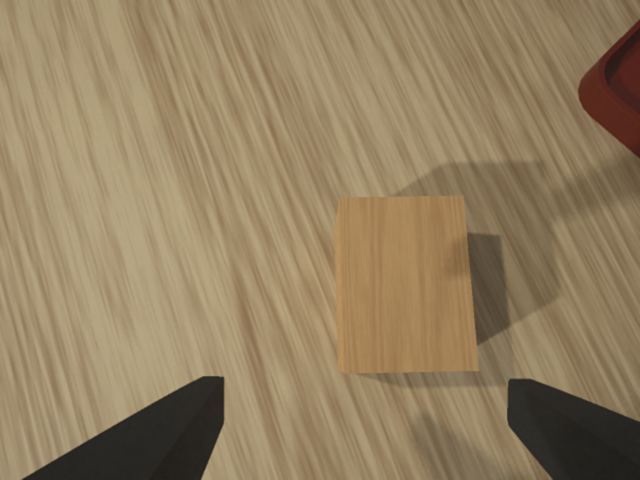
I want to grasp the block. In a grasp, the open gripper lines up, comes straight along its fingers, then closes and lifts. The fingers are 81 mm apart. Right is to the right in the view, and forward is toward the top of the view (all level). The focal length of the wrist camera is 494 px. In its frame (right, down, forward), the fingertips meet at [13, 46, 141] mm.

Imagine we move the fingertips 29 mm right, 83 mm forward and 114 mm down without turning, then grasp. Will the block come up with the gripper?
Yes.
